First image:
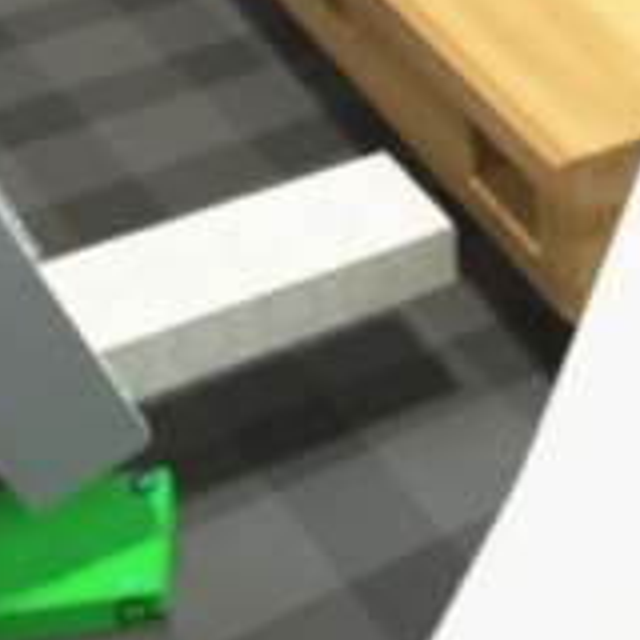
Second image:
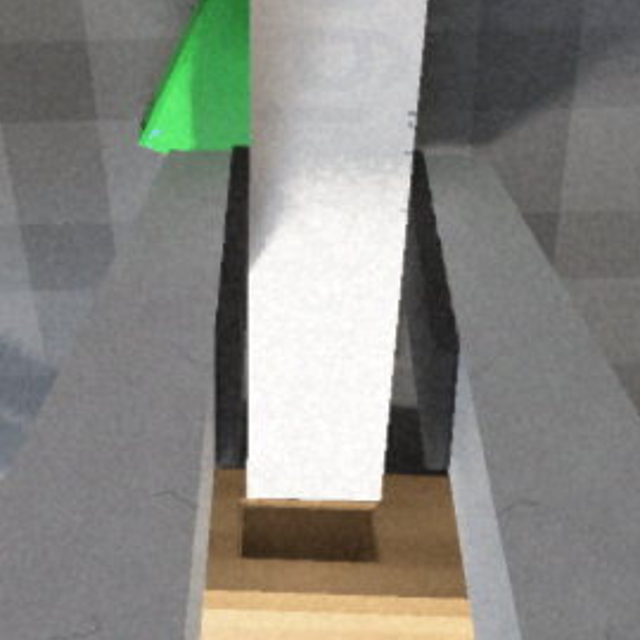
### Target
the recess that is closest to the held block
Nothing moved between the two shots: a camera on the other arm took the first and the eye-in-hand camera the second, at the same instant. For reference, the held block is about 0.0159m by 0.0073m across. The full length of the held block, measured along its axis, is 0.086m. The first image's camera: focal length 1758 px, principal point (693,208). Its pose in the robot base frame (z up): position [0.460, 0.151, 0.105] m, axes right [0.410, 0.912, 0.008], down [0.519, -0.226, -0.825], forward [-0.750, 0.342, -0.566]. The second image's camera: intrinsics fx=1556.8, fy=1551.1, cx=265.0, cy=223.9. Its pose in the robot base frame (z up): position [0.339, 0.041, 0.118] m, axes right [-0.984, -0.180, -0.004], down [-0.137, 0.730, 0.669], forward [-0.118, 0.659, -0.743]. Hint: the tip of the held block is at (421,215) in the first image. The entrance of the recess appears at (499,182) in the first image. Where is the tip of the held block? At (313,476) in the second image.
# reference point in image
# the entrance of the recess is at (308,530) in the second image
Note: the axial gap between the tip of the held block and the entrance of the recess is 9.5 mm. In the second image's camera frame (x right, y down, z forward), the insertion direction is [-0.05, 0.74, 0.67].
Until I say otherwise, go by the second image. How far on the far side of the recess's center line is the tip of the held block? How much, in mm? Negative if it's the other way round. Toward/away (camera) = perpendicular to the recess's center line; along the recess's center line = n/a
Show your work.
The second image: tip at (313,476), recess at (308,530)
The first image: tip at (421,215), recess at (499,182)
Let g be the gap along the axis, d the offset away from the second image's camera, and s the offset to the right in the second image
s ≈ -0.1 mm
In the second image it looks 6.5 mm out along the axis: 0.6 g + 0.8 d = 6.5
In the first image it looks 9.1 mm out along the axis: 0.94 g + 0.23 d + 0.25 s = 9.1
Solving: g = 9.5 mm, d = 1.0 mm
Answer: 1.0
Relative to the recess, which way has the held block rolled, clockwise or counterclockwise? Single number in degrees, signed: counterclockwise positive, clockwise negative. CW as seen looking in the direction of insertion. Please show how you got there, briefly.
Across its tip, its midline runs from (248,475) to (378,478)
Matched to the recess, that would run from (248,476) to (378,477)
So it's rolled about 1° clockwise
Answer: -1
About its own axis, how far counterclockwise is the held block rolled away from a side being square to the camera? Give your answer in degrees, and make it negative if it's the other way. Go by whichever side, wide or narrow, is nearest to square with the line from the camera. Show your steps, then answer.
Across its tip, its midline runs from (248,475) to (378,478)
Square to the camera, that would run from (249,473) to (378,480)
So it's rolled about 2° counterclockwise
Answer: 2
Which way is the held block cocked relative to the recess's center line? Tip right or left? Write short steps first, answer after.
Tip at (313,476)
50 mm back along its center line: (328,165)
If it were straight, that would be at (350,166)
The difference has a component of 21.6 px left
At about 9.86 px/mm, that's 21.6 / 9.86 = 2.2 mm
Its rear end leans asin(2.2 / 50) = 3° that way, so its tip points right
Answer: right
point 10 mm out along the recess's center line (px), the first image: (416,209)
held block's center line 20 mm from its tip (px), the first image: (245,276)
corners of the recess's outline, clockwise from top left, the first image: (464,117), (532,188), (536,250), (469,177)
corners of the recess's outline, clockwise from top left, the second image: (243,502), (372,507), (375,559), (242,554)
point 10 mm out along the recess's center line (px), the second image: (314,480)
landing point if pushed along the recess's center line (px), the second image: (308,523)
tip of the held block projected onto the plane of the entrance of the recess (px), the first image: (500,190)
